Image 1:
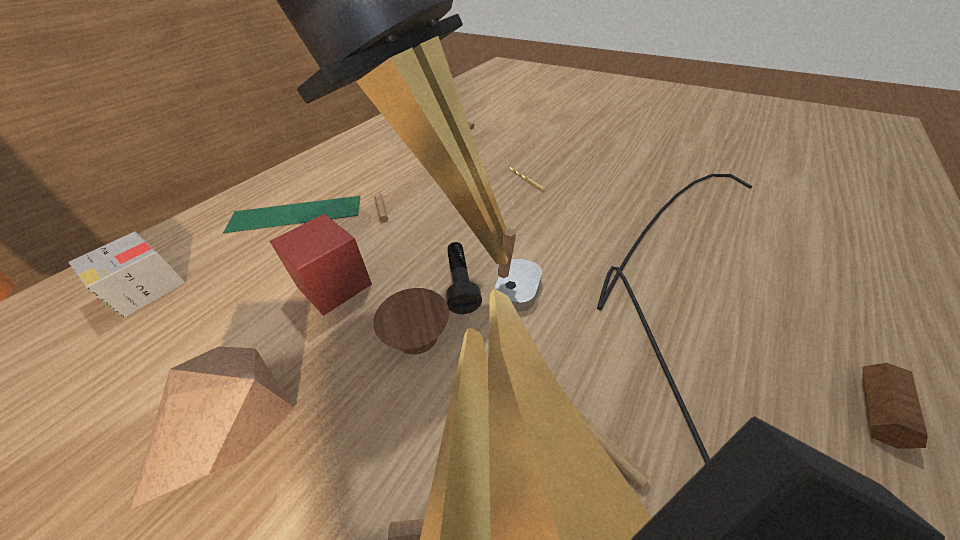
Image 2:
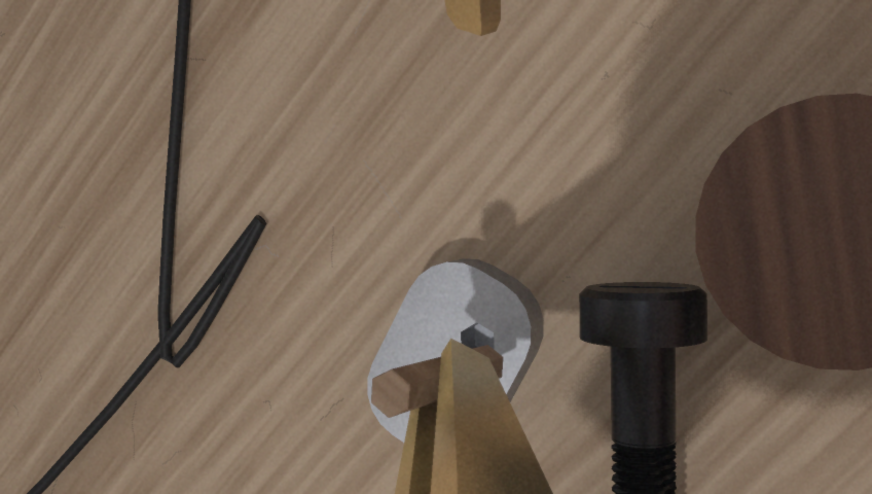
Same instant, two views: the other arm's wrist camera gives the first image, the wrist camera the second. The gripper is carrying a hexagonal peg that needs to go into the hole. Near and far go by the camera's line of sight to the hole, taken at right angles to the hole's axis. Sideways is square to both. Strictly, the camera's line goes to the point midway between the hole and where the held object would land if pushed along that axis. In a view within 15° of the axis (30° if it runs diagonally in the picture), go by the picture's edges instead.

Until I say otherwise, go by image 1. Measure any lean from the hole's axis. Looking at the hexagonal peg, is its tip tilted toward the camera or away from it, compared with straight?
away
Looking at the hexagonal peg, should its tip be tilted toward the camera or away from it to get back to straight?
toward
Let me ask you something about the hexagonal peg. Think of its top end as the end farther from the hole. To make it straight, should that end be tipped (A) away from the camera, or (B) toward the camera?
A
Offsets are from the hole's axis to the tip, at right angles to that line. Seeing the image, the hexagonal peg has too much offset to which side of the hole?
The left
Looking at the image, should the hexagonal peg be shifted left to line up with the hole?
No
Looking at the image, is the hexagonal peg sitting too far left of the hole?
Yes
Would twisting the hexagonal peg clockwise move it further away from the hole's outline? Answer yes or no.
Yes
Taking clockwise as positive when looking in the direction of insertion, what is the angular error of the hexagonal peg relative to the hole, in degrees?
5°
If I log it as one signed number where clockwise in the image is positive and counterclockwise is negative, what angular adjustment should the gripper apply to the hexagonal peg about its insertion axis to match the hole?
-5°
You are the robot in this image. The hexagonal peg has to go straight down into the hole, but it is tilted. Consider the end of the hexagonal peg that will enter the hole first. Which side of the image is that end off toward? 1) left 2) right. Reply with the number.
1
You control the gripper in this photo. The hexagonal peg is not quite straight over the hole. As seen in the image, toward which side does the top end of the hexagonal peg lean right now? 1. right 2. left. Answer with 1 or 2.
1
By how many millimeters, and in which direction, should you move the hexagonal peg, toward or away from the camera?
1 mm toward the camera
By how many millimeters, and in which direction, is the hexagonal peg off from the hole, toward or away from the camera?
1 mm away from the camera
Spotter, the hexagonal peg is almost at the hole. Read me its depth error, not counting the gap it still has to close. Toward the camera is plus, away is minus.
-1 mm
